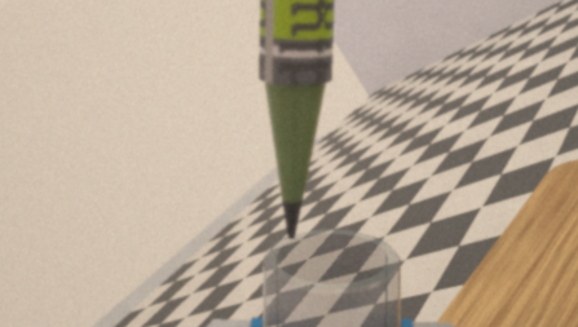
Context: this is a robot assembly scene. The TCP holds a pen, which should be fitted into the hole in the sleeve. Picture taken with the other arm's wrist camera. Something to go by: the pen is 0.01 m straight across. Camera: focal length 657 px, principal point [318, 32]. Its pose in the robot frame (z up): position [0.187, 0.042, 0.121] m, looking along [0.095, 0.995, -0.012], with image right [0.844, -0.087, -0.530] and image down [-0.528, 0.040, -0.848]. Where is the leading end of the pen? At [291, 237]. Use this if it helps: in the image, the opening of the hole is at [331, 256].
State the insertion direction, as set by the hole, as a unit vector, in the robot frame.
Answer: [-0.52, 0.15, -0.84]
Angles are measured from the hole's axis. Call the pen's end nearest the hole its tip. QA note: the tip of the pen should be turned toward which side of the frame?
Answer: Right
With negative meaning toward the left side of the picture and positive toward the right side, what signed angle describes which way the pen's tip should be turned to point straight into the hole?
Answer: +1.6°
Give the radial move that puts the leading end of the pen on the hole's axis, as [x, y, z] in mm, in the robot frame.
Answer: [4.9, 0.4, -2.9]
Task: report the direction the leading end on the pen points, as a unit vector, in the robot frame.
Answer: [-0.54, 0.15, -0.83]
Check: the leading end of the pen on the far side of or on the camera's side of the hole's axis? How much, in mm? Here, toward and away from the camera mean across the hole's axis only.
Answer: camera's side, 1 mm
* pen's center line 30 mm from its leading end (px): [296, 24]
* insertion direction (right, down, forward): [0.00, 0.99, 0.11]
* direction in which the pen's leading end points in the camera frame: [-0.03, 0.99, 0.11]
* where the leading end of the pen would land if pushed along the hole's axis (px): [291, 259]
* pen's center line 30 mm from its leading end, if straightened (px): [290, 23]
